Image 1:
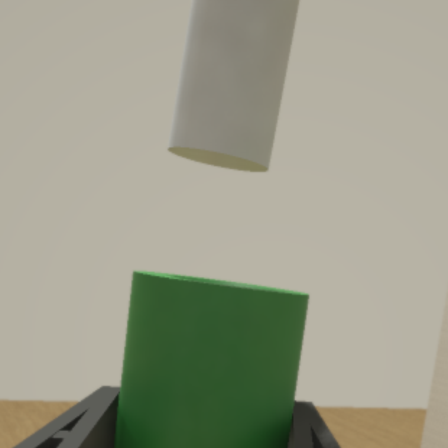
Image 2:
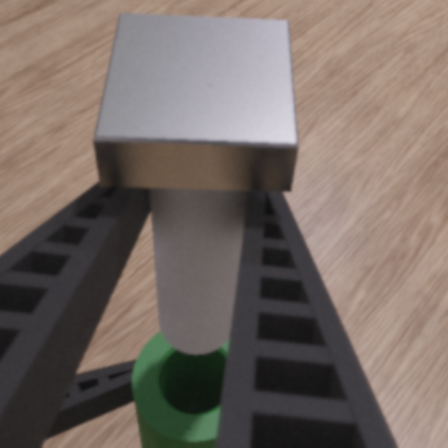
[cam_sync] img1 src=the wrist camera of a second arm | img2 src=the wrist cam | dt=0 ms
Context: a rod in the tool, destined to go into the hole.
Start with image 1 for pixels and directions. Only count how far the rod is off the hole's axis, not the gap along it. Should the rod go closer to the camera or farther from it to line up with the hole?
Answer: Closer
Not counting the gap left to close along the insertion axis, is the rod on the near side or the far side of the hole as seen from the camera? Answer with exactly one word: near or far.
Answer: far
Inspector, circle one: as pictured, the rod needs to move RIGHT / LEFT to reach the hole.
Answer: Right
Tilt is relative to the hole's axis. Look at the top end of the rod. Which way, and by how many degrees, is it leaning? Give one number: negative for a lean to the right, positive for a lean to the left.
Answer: -3°
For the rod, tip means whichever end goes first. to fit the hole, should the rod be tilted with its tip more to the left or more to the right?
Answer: right
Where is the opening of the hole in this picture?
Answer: (222, 282)
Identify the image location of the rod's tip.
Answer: (218, 160)
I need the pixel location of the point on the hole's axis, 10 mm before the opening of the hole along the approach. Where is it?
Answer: (229, 228)
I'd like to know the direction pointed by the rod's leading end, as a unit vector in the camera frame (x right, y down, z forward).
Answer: [-0.19, 0.97, 0.13]
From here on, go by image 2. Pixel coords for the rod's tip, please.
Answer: (197, 316)
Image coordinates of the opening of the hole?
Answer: (195, 376)
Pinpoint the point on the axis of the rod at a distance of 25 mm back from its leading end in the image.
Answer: (198, 261)
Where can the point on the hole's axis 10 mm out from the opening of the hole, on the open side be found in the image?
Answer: (195, 357)
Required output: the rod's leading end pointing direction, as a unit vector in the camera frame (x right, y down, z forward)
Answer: [-0.07, 0.70, 0.71]
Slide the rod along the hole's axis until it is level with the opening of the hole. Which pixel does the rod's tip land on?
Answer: (198, 361)
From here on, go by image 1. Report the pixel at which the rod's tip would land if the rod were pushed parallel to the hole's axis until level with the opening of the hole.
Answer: (203, 279)
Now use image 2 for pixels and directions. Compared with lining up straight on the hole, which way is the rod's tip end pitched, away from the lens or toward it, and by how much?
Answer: Away from the lens, 3°
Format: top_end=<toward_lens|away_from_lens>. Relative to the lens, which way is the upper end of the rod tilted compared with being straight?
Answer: top_end=toward_lens
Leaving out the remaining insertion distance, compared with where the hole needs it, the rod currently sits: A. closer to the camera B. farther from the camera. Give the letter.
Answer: B
